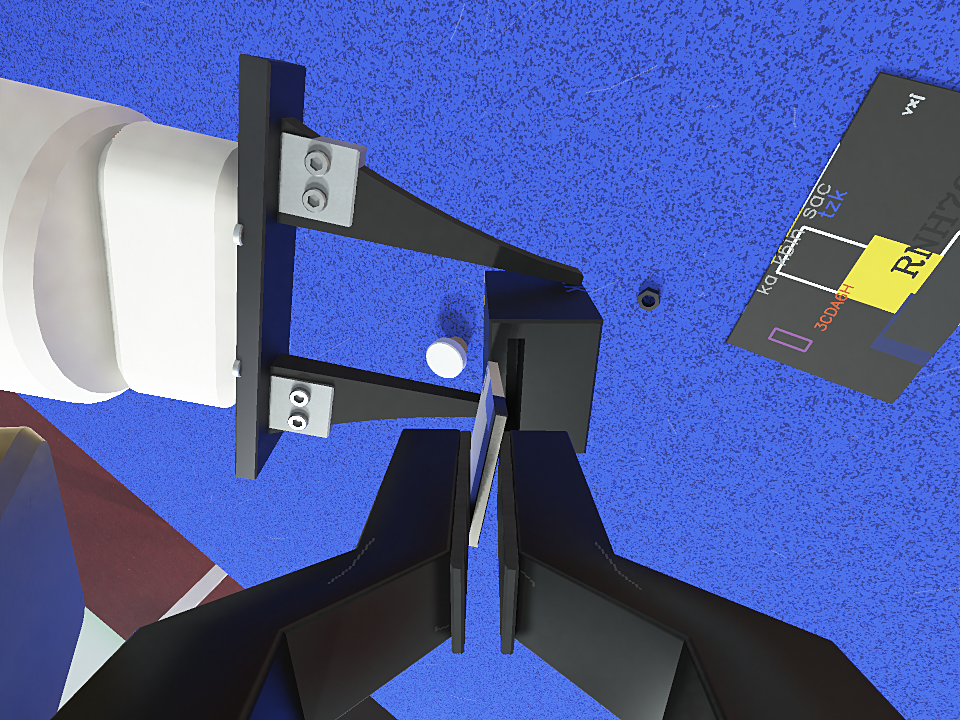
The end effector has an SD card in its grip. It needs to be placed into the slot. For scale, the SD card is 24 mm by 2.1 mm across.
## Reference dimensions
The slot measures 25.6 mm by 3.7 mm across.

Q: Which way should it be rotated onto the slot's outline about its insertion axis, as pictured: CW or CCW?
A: CCW

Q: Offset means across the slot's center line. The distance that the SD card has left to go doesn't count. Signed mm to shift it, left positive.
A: -7.6 mm

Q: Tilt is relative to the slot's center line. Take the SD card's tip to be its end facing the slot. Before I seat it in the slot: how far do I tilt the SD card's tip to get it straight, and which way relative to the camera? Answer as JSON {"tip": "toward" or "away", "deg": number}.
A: {"tip": "toward", "deg": 12}

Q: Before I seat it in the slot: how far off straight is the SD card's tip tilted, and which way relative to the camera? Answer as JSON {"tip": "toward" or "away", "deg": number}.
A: {"tip": "away", "deg": 12}

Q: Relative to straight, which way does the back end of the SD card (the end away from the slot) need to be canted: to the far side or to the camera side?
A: Far side

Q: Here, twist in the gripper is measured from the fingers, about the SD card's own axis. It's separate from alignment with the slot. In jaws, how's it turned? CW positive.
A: +11°

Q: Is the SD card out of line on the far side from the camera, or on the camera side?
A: On the far side from the camera, 2.9 mm.

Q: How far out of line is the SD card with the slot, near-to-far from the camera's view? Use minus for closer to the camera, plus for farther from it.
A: +2.9 mm
